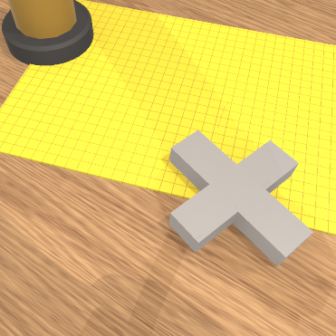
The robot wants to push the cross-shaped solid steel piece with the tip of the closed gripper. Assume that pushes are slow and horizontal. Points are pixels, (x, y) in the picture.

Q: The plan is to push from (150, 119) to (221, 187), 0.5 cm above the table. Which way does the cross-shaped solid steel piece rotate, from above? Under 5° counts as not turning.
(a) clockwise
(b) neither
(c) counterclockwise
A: b
